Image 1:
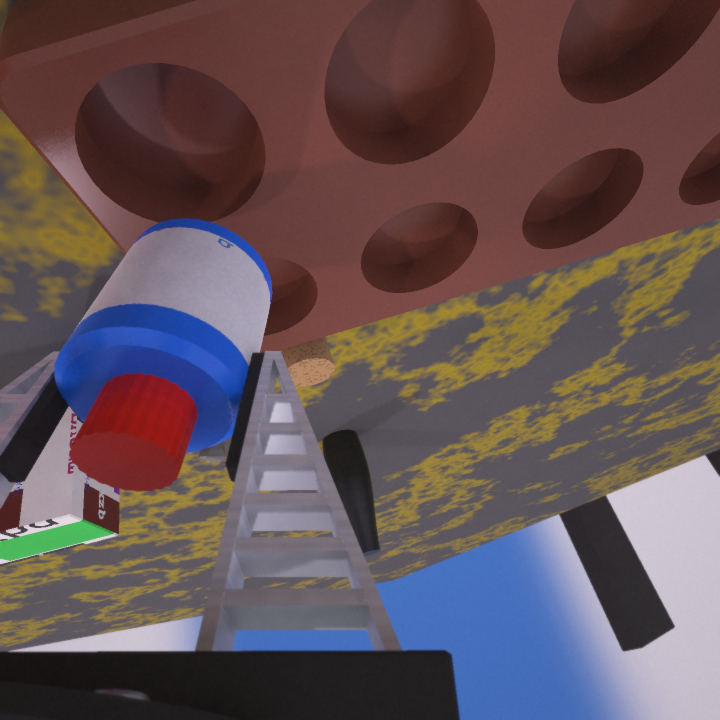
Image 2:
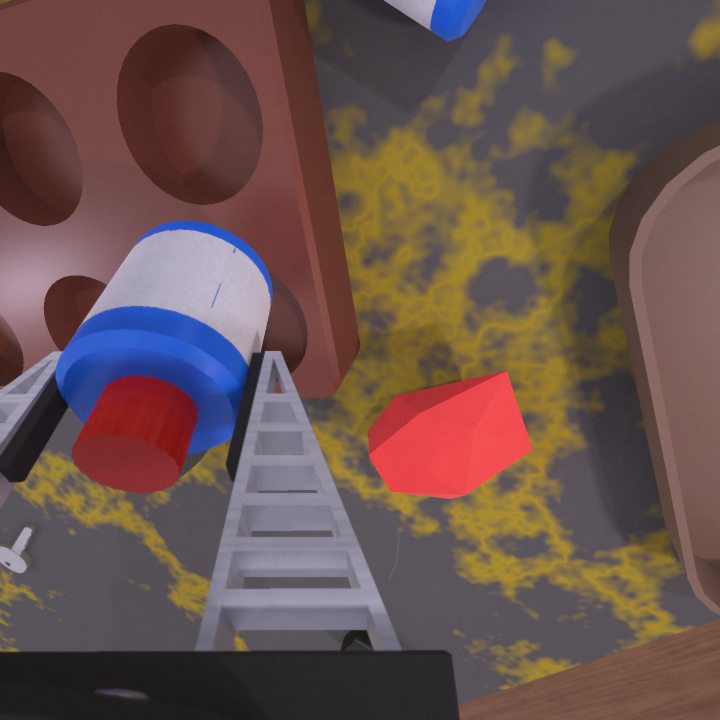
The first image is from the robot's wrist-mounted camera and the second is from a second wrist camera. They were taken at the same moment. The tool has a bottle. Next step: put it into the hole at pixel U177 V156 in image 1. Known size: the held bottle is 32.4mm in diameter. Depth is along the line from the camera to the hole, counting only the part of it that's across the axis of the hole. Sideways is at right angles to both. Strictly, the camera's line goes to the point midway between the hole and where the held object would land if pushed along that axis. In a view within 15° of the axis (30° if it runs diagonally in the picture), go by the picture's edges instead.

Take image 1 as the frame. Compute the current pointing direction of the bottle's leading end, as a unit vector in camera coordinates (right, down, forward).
[0.00, -0.69, 0.73]

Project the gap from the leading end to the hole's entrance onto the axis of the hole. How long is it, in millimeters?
18 mm

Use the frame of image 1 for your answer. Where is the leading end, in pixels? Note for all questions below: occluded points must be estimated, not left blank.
(204, 278)

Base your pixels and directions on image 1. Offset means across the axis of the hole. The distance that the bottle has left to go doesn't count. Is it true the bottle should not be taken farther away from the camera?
Yes

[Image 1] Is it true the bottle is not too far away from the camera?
No

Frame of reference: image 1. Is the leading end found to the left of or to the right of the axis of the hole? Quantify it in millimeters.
right, 3 mm

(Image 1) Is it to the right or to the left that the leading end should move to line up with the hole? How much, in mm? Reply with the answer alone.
left, 3 mm

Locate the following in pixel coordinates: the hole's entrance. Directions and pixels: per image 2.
(244, 326)

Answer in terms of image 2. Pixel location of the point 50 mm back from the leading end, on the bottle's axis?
(130, 457)

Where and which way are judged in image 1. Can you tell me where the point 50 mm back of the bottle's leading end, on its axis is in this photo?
(129, 455)

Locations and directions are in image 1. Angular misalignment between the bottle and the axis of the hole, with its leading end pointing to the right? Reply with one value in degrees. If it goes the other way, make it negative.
17

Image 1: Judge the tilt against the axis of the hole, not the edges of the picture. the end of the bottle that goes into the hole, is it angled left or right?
right

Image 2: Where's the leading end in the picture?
(204, 280)

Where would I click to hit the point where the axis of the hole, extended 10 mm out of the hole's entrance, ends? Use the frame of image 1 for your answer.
(179, 185)

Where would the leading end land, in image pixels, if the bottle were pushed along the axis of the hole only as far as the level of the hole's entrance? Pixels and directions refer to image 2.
(239, 259)

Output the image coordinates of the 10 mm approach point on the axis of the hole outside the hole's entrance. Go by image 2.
(228, 341)

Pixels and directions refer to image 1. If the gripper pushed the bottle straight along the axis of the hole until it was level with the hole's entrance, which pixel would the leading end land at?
(198, 226)

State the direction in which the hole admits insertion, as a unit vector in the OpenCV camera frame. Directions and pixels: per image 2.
[0.24, -0.46, 0.86]

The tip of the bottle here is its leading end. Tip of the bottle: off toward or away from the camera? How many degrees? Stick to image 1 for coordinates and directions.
Away, 12°

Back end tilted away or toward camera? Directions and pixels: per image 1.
toward

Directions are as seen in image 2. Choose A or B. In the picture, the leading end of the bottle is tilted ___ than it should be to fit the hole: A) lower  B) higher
B

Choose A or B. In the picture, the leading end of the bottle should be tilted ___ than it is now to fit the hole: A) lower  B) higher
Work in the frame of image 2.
A
